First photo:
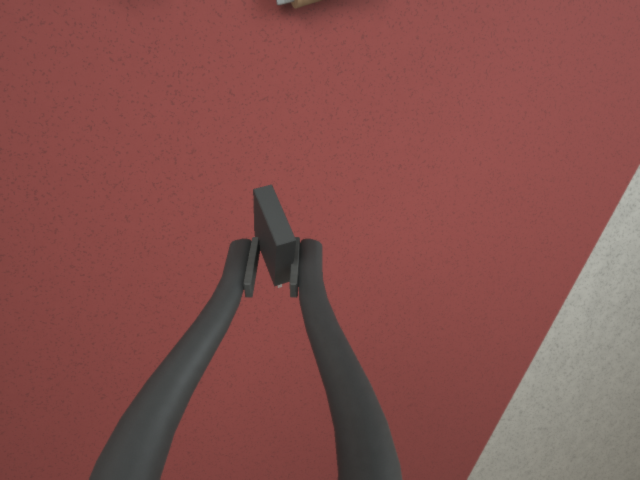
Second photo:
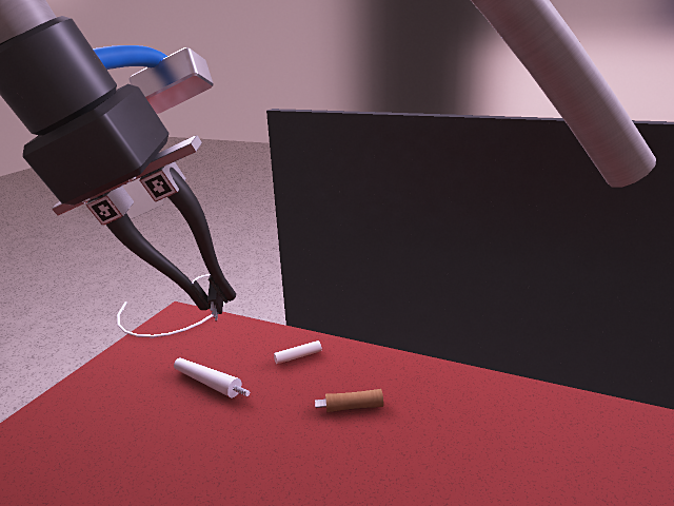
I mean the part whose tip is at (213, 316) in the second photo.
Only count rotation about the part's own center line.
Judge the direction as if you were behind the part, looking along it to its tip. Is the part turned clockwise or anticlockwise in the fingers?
anticlockwise
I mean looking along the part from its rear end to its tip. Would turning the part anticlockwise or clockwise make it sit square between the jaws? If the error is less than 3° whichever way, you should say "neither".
clockwise
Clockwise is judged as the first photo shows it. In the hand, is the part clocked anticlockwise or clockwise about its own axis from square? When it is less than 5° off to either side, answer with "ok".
anticlockwise
